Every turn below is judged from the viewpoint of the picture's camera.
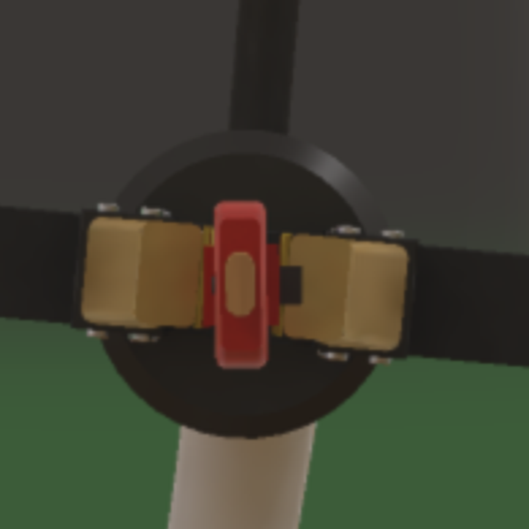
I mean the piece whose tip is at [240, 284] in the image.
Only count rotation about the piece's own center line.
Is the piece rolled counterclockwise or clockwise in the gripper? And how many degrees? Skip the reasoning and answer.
counterclockwise, 6°
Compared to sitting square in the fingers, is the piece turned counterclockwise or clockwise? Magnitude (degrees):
counterclockwise, 6°
